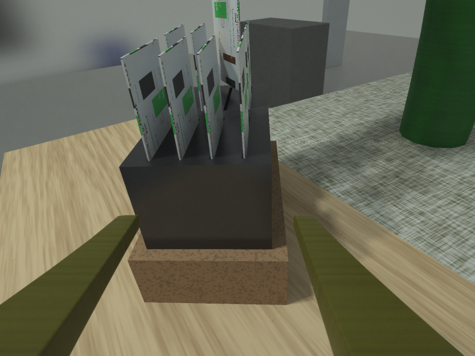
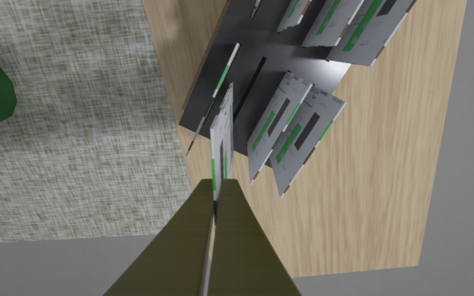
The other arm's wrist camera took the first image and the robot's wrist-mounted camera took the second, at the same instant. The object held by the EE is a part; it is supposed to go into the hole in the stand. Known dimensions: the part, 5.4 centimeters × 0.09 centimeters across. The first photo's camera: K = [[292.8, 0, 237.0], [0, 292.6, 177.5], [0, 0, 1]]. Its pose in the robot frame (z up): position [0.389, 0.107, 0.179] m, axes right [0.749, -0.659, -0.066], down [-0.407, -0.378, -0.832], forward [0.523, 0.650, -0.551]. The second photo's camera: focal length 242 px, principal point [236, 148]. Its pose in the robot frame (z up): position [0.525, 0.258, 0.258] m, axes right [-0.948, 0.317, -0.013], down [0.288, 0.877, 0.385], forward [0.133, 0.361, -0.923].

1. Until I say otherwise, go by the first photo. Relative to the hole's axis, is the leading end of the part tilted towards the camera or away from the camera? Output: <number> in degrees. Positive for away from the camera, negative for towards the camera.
-2

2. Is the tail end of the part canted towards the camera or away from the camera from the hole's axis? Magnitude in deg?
2° away

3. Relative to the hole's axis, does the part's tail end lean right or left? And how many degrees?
2° right

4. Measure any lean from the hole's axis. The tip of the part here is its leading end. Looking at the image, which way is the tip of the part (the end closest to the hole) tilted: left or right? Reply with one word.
left

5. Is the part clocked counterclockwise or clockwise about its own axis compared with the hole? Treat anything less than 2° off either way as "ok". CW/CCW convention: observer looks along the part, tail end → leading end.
Counterclockwise

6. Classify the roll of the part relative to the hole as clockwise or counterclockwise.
Counterclockwise

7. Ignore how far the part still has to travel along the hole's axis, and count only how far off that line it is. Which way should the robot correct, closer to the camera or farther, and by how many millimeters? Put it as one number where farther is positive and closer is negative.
-17 mm

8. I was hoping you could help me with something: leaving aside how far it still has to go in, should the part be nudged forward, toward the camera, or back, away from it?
forward

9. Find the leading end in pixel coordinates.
[228, 84]

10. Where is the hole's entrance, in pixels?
[228, 97]

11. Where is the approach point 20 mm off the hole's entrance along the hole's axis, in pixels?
[226, 71]

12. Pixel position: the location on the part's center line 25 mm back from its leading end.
[227, 52]

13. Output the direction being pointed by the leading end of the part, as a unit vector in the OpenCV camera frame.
[0.04, 0.85, 0.53]

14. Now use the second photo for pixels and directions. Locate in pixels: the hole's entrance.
[243, 98]

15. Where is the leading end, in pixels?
[232, 124]

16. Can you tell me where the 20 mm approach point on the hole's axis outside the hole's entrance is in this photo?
[244, 106]

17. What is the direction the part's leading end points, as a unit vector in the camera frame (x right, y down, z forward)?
[0.05, -0.40, 0.92]

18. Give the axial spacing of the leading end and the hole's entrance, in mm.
5

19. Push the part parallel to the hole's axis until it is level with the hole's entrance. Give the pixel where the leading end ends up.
[232, 122]

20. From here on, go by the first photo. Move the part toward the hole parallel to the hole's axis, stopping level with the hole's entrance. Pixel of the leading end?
[229, 91]

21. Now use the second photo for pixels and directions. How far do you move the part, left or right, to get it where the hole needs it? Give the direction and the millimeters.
7 mm right

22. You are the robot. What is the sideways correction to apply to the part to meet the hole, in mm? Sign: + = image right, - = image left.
+7 mm

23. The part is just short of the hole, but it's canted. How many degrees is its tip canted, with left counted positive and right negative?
-2°

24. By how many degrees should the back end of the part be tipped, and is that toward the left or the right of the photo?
2°, toward the right.

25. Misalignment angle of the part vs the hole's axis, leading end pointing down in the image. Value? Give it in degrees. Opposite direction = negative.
-1

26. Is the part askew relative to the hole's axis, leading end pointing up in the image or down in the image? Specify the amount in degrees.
1° up
